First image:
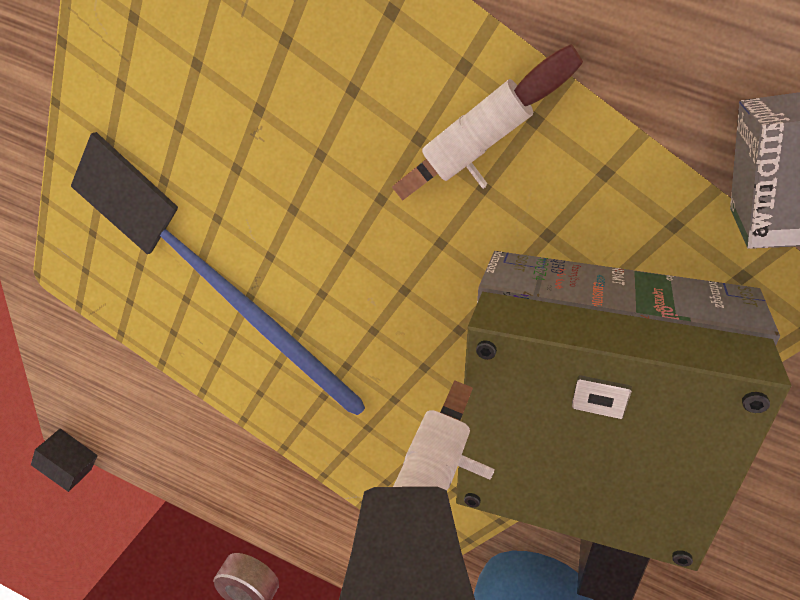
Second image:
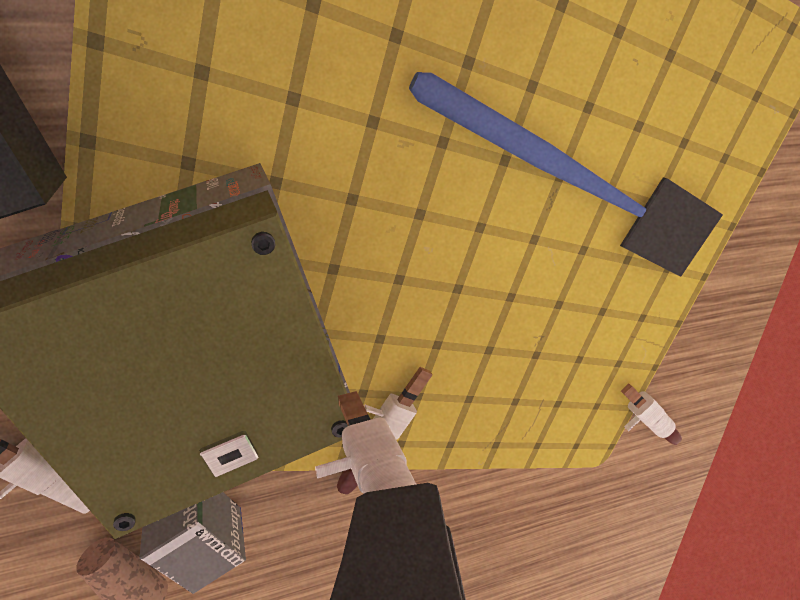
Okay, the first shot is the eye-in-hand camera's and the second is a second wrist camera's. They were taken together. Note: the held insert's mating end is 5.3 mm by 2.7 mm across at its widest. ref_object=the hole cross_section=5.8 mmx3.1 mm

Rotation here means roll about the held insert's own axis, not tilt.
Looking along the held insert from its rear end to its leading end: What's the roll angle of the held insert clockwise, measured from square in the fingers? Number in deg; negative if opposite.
12
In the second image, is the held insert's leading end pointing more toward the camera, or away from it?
Away
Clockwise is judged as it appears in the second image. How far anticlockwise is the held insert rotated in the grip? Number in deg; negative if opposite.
-12
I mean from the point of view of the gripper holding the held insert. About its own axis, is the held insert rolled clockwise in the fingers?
Yes
